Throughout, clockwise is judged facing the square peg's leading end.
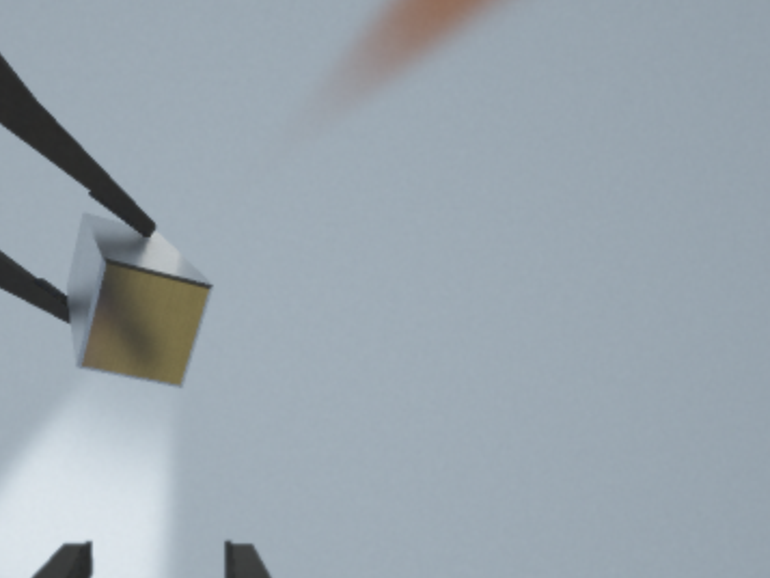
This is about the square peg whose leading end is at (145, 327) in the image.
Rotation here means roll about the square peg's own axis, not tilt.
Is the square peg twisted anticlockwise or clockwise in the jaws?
Anticlockwise
